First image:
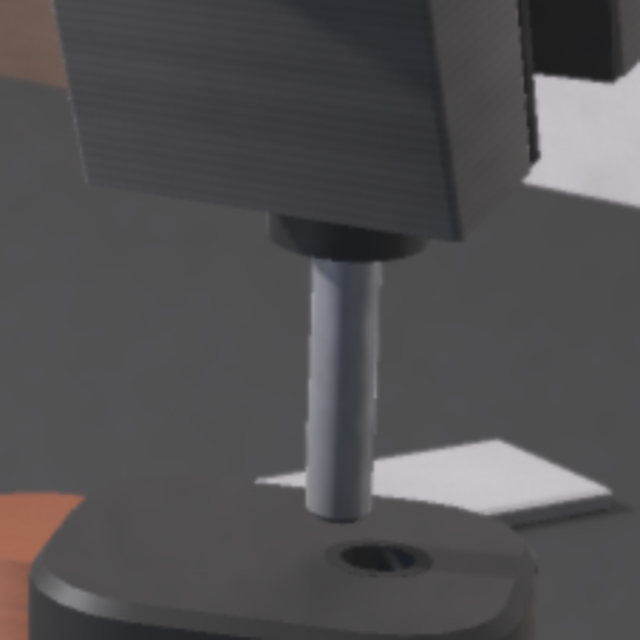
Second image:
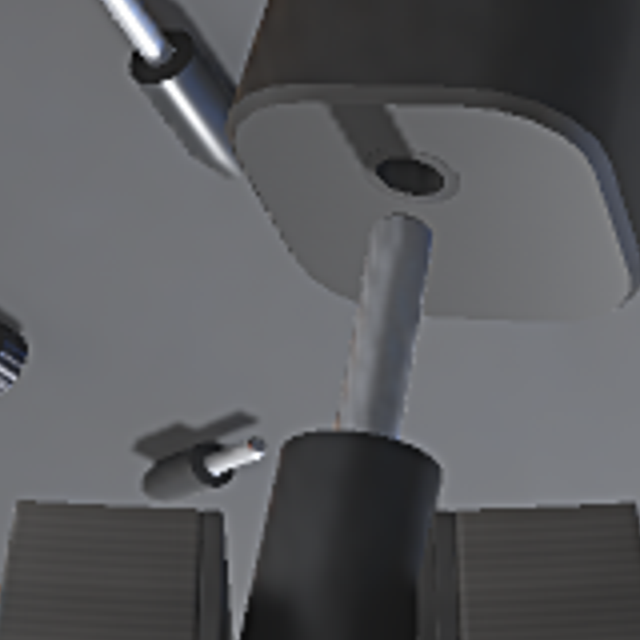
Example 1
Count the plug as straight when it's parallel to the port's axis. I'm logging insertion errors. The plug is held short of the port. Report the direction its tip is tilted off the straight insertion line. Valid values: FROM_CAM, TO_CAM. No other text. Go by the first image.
FROM_CAM

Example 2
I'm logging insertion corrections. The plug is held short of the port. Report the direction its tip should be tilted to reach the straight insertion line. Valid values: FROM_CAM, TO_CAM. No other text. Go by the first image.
TO_CAM

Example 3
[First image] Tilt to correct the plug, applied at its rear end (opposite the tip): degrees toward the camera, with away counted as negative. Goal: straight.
-5°

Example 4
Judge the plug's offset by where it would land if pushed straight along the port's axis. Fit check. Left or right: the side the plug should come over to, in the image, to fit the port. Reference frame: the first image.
Right

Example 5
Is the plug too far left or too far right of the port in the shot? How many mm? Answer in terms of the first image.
Left, 2.5 mm

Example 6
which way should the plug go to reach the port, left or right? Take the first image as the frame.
right

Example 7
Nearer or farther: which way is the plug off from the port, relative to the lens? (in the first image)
Farther

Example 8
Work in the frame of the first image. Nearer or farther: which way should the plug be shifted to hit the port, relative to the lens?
Nearer
